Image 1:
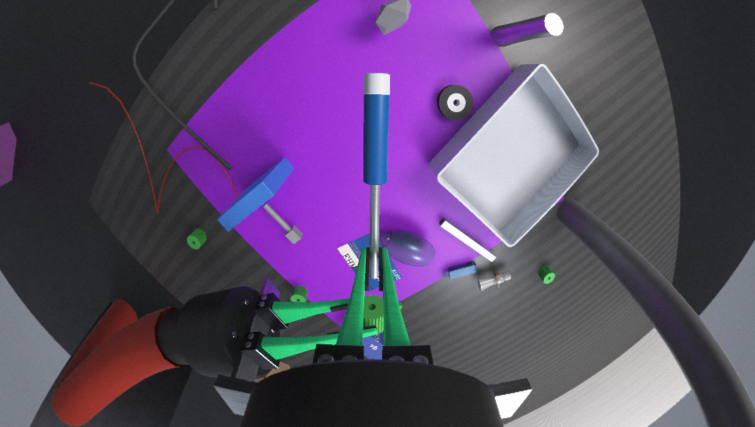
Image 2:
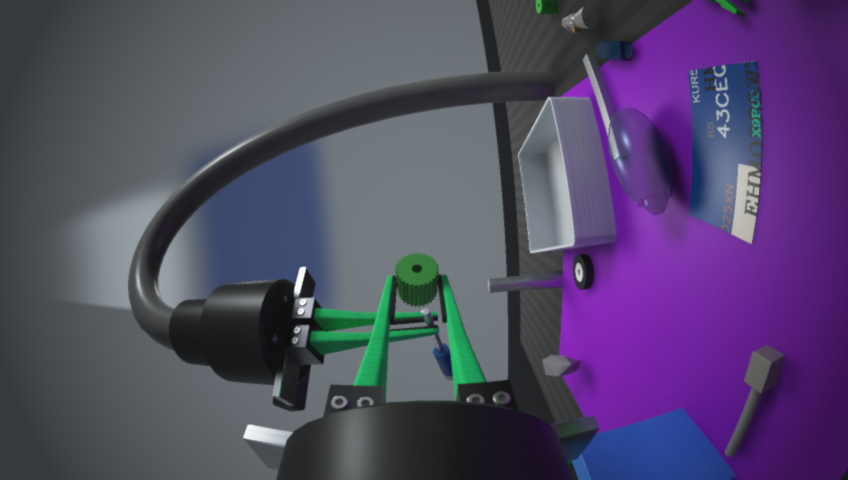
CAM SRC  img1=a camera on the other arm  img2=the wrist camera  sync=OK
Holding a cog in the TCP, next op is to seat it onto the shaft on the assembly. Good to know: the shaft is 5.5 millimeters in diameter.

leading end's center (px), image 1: (371, 306)
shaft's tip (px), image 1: (373, 276)
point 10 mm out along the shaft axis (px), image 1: (373, 289)
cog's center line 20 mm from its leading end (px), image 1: (371, 322)
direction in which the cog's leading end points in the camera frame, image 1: [0.01, -0.84, -0.55]
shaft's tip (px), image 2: (425, 311)
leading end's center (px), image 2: (417, 290)
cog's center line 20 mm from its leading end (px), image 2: (417, 268)
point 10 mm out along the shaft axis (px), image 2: (422, 303)
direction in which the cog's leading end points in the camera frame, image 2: [0.00, 0.70, 0.71]
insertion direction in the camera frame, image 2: [0.20, 0.68, 0.71]
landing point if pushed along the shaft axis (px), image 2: (426, 313)
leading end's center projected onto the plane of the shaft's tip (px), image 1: (372, 276)
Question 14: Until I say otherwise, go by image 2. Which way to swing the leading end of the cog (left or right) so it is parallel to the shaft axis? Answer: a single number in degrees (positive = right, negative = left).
+11
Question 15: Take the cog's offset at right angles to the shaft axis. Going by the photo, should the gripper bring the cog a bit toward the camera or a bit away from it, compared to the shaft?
A bit away from the camera, 1 mm.
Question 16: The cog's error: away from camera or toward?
Toward the camera.
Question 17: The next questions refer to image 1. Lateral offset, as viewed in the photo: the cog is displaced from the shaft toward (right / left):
Left
